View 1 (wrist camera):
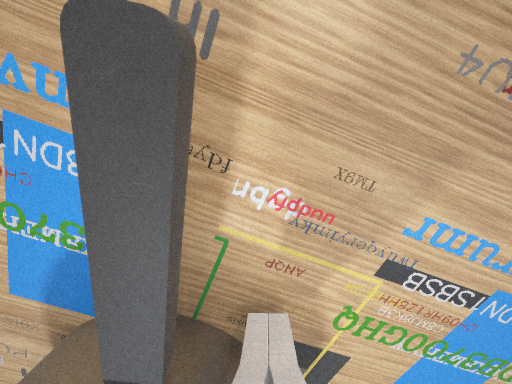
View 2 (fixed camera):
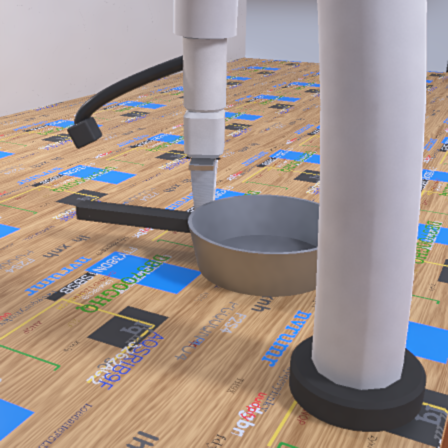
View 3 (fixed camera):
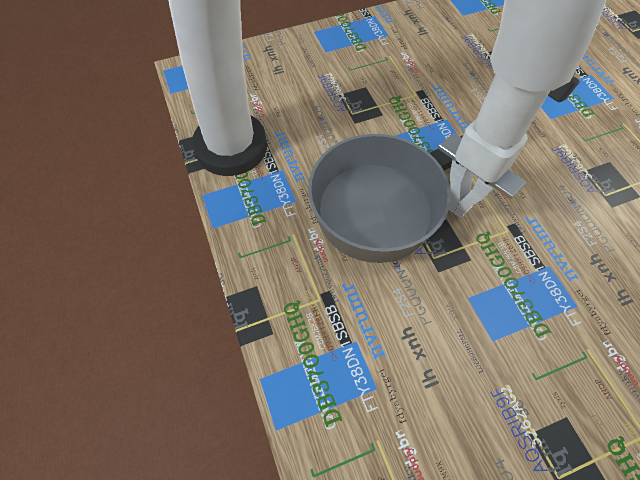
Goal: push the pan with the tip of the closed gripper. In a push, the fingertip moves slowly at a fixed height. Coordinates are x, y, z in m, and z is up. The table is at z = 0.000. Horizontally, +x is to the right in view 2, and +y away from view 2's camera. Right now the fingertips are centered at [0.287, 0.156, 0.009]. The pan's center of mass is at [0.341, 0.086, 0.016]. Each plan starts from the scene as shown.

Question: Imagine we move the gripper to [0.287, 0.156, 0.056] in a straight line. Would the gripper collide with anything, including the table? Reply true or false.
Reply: false

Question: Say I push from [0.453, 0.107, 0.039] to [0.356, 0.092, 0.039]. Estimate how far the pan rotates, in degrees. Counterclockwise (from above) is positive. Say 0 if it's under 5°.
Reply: 0

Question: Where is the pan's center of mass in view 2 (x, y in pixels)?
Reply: [257, 248]

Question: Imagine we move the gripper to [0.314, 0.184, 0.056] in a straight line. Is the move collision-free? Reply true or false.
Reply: true

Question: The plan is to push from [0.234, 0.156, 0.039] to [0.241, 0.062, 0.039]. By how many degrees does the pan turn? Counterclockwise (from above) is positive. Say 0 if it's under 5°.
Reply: 34

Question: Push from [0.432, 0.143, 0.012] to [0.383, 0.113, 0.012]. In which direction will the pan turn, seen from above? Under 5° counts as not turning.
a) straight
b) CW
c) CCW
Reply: a

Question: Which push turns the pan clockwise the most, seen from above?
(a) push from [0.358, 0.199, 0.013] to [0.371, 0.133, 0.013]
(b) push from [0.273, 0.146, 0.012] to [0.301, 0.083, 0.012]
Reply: (a)
